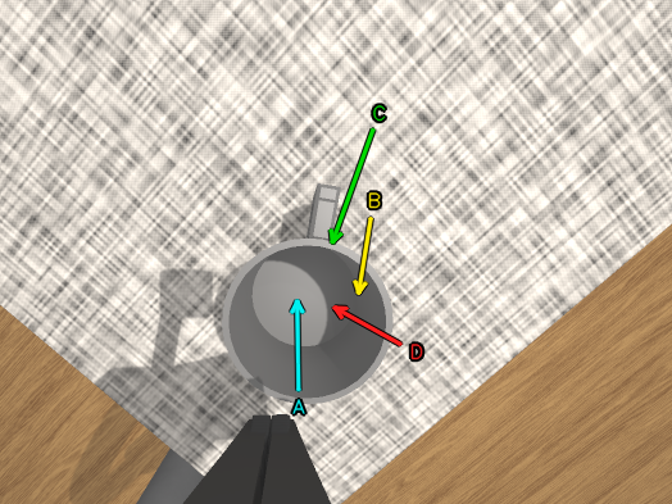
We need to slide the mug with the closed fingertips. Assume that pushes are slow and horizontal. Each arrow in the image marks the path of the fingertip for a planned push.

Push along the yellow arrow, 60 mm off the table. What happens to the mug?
It slides, and turns clockwise by about 25° (seen from above).
